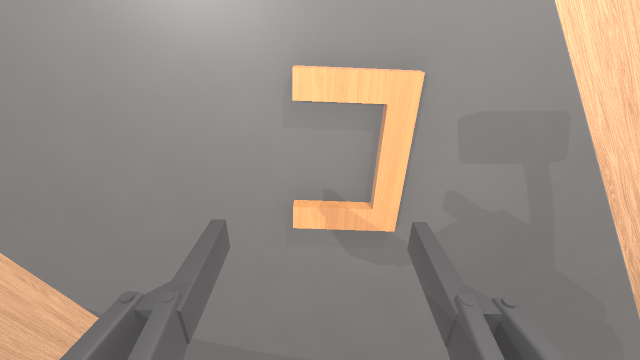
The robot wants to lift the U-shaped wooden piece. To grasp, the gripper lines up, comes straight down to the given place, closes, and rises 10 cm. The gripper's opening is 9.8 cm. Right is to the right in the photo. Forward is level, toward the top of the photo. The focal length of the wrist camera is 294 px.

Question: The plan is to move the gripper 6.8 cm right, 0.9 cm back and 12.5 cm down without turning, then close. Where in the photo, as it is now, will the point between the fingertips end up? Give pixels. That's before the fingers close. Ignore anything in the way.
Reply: (393, 159)

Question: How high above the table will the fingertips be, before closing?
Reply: 0.6 cm

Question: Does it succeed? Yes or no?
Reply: Yes

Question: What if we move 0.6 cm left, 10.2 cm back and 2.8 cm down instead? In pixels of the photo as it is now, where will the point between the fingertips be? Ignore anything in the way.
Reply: (311, 316)

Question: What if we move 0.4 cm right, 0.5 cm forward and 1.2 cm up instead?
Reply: (326, 242)
